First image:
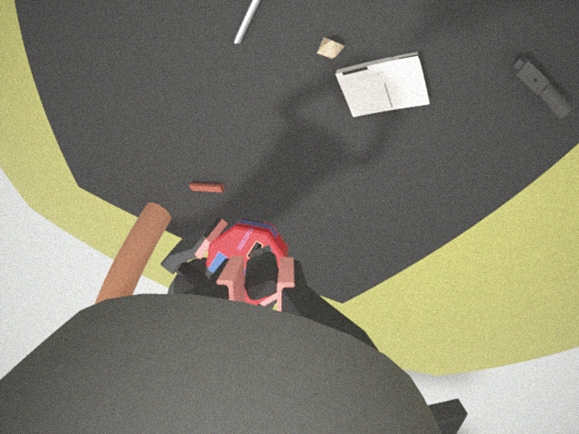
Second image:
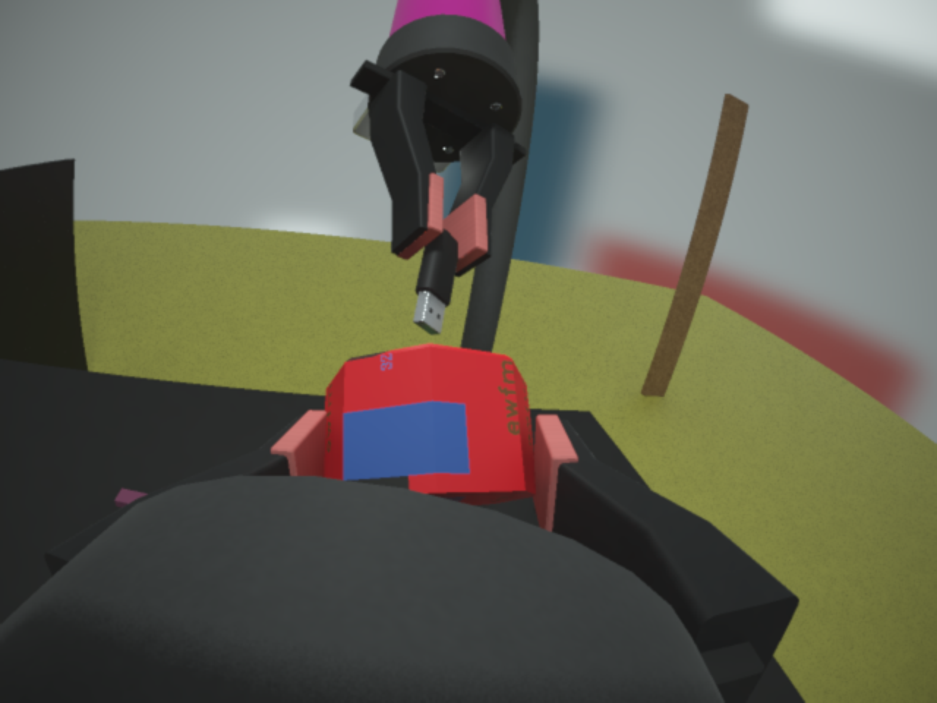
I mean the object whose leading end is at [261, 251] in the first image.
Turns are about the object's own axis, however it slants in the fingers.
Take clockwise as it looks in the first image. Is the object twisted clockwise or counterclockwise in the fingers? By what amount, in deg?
Counterclockwise, 23°

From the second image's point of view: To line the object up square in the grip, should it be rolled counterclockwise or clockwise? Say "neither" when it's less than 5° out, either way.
Counterclockwise

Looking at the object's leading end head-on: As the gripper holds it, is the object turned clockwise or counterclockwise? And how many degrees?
Clockwise, 23°
